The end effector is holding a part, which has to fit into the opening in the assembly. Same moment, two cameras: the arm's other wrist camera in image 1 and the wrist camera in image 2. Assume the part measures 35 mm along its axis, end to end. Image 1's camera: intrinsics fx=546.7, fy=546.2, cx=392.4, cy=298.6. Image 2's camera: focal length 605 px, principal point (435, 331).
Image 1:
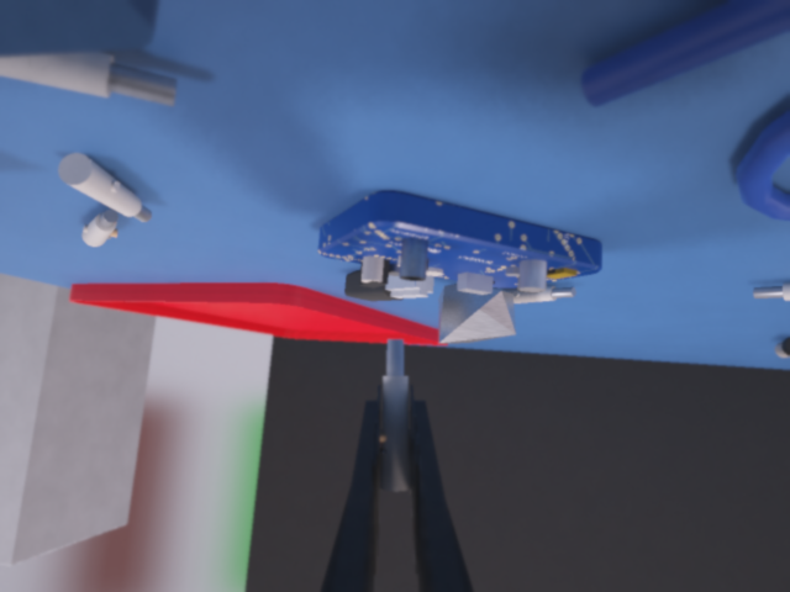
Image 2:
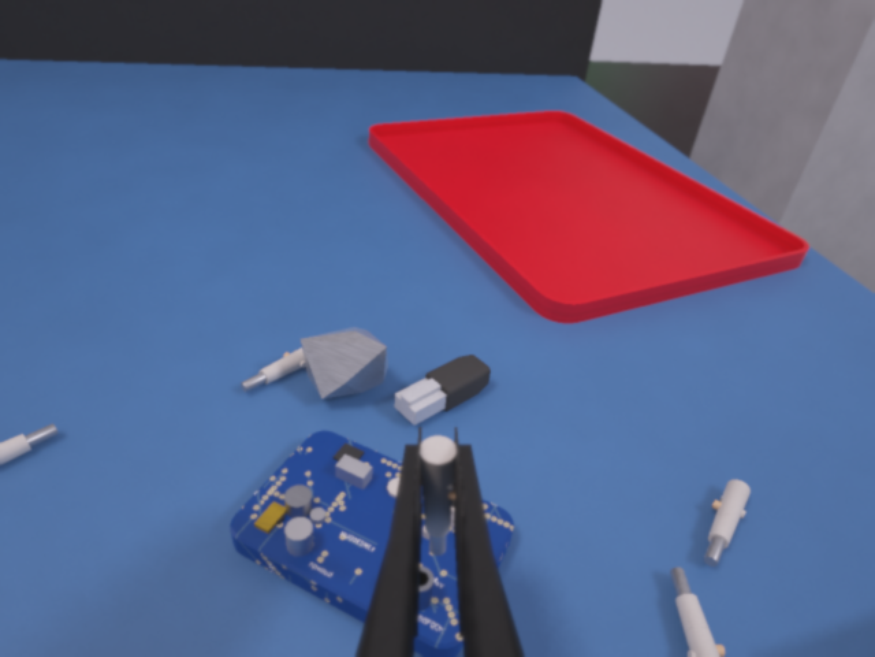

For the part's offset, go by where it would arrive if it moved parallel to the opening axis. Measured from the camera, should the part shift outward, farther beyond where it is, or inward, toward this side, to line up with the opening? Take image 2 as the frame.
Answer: Outward
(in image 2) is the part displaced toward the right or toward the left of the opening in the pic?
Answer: toward the right
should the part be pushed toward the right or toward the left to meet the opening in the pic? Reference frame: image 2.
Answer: toward the left
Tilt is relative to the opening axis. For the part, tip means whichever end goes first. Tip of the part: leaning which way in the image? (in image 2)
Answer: Right
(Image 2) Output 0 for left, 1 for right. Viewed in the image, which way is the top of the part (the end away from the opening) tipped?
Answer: 0
